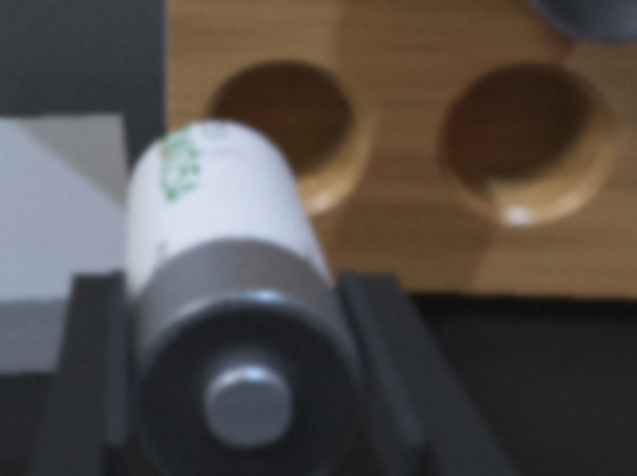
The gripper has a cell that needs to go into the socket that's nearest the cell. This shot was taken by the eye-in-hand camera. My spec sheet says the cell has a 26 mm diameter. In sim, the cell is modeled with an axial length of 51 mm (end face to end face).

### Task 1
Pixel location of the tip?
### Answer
(211, 200)
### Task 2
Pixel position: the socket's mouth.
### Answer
(283, 140)
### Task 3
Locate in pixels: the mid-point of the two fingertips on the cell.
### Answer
(231, 299)
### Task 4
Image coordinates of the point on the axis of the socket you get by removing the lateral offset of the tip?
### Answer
(293, 206)
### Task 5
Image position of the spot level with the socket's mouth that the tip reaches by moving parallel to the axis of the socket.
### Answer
(212, 134)
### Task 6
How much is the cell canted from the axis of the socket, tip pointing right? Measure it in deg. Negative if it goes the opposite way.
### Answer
-4.9
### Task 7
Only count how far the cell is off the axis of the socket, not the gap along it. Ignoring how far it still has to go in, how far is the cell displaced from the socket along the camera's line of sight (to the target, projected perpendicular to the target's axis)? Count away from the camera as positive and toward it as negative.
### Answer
-1.8 mm
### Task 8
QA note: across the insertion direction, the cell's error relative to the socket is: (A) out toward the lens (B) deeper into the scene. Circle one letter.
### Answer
A
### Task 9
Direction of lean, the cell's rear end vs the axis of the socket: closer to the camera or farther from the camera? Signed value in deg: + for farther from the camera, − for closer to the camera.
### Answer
-1.6
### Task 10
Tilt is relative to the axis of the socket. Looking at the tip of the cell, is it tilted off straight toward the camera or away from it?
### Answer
Away
